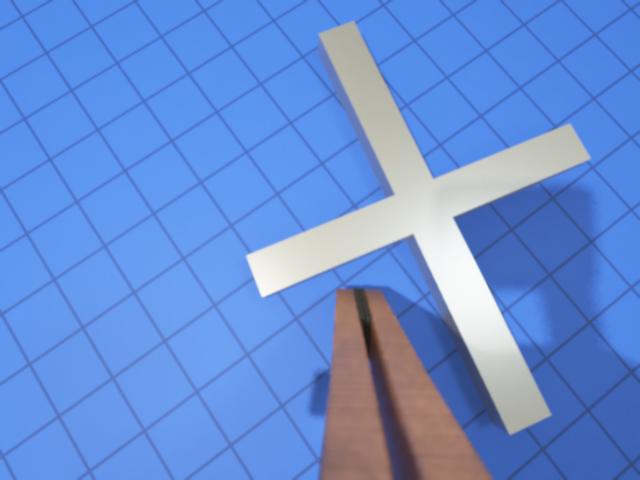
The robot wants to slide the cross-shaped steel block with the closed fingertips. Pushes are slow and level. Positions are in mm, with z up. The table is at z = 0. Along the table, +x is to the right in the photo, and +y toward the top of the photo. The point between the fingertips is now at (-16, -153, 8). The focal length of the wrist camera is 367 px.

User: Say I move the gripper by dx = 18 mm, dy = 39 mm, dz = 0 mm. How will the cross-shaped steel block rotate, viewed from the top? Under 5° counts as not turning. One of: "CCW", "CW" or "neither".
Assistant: CW

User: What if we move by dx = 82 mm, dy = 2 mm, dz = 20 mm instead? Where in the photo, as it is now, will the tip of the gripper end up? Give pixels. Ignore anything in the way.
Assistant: (633, 298)
